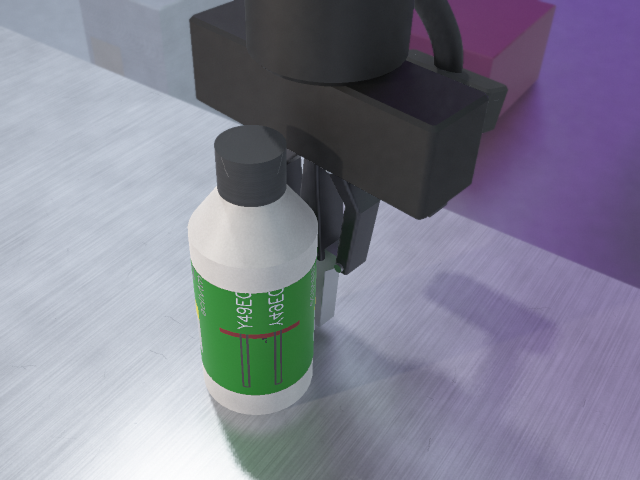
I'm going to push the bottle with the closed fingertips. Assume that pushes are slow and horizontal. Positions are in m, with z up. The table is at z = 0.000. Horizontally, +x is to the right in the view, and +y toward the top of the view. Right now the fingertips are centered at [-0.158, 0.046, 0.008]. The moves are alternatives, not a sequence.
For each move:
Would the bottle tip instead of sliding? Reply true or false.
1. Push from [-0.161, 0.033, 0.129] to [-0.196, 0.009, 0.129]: true
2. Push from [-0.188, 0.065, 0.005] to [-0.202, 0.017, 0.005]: false
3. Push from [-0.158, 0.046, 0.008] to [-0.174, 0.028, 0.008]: false
